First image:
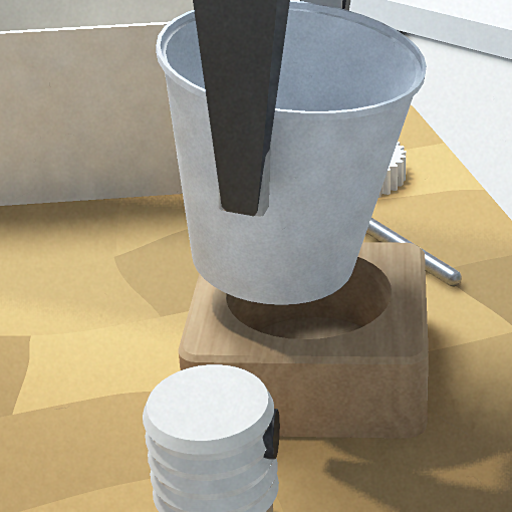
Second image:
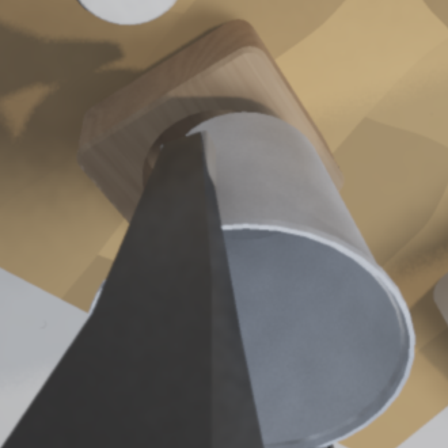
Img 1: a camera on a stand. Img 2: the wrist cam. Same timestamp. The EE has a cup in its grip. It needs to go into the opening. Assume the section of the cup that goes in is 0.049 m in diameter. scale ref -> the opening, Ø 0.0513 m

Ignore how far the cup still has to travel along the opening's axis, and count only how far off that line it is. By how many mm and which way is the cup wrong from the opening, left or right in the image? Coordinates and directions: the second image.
8.6 mm right
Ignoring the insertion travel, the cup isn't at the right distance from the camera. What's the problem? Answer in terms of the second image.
It's too close to the camera.
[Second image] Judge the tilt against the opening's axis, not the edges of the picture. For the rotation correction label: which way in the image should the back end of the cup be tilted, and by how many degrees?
Right, 7.8°
